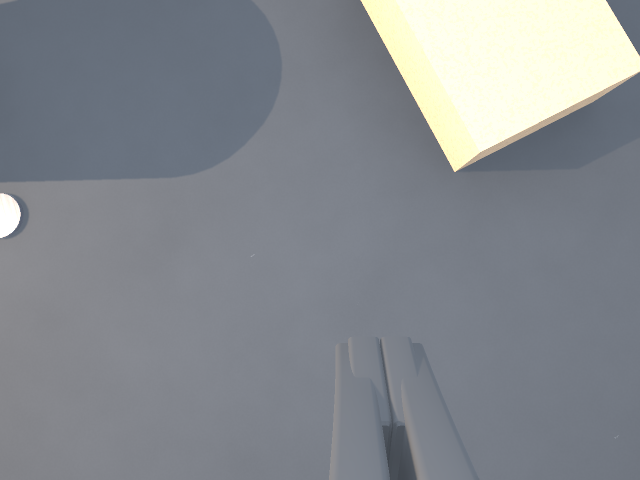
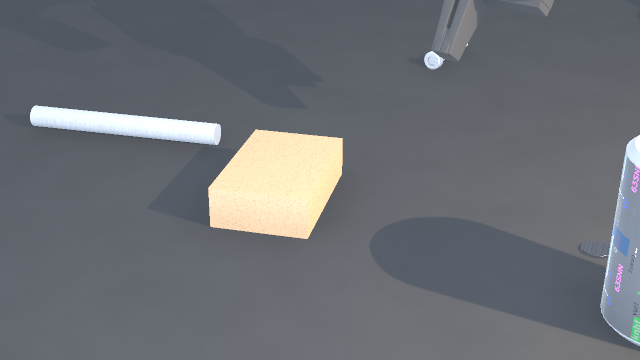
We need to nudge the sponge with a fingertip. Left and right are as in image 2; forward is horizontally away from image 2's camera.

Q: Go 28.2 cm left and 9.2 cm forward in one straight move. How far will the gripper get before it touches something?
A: All the way
